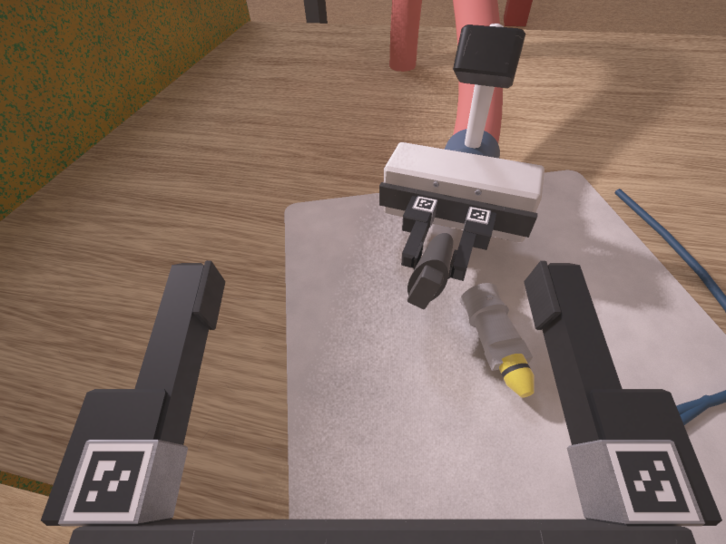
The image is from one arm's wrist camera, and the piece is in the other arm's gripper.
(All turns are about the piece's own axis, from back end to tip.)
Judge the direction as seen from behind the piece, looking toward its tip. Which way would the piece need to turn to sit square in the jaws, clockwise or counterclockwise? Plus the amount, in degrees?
15° clockwise
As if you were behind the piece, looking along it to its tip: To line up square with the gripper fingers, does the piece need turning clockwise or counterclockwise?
clockwise
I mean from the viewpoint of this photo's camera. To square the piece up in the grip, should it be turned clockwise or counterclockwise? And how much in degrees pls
15° counterclockwise
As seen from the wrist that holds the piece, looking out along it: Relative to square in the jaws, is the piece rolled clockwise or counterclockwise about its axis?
counterclockwise
